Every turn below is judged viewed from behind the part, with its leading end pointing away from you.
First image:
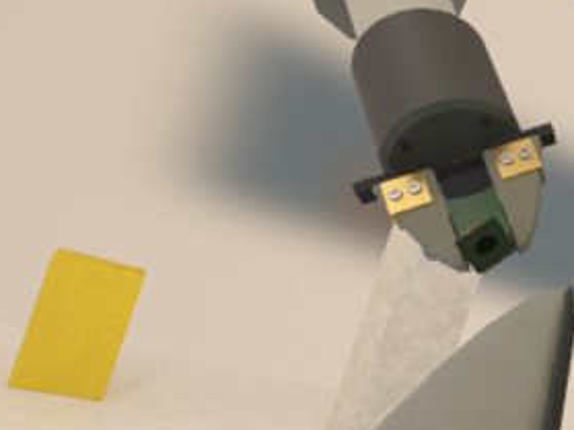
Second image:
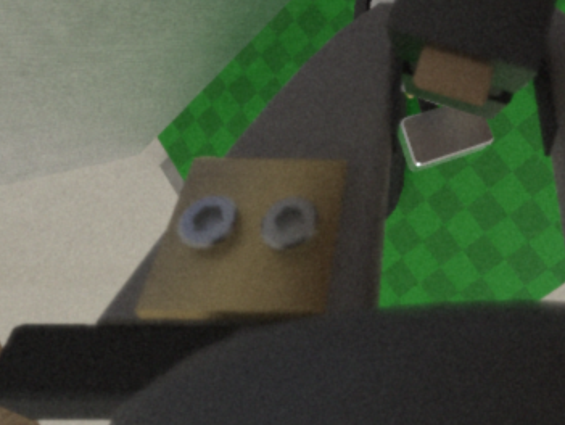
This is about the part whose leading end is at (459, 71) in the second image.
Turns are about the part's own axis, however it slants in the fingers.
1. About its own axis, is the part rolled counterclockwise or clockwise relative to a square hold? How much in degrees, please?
Clockwise, 16°
